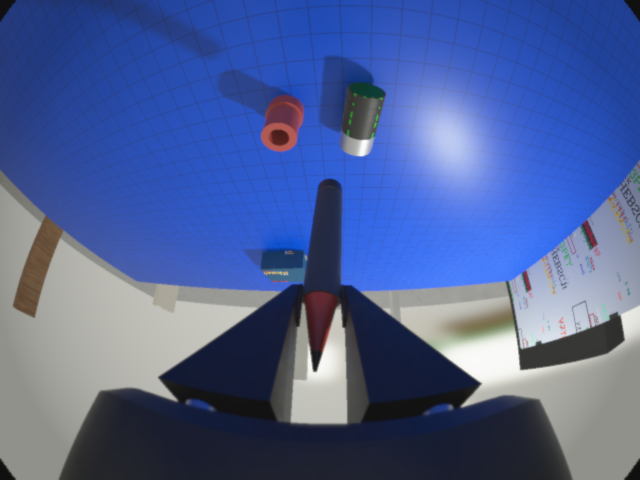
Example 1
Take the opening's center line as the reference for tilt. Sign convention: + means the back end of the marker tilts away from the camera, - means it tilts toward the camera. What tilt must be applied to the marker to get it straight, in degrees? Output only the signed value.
+15
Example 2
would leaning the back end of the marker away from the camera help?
yes
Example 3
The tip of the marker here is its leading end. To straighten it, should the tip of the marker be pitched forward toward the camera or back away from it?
The tip should be pitched forward toward the camera.
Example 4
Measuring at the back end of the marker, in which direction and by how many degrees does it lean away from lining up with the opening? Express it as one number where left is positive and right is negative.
+5°
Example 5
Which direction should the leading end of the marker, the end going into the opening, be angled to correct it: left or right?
left
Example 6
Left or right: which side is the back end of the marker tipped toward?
Left
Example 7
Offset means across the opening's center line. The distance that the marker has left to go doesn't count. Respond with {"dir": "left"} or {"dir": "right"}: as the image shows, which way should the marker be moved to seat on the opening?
{"dir": "left"}
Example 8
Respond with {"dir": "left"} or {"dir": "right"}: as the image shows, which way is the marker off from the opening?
{"dir": "right"}
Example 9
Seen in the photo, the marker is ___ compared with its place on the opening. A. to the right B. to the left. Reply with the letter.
A
